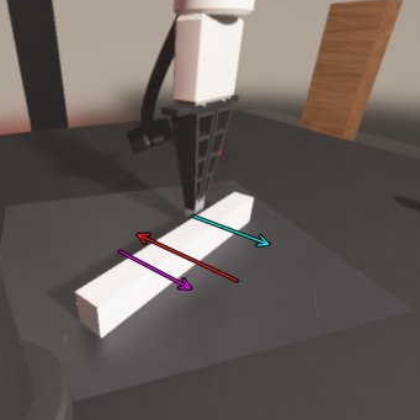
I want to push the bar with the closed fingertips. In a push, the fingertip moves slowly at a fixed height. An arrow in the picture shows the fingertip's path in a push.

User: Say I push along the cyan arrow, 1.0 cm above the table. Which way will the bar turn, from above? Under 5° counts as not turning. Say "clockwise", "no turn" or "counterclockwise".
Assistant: clockwise
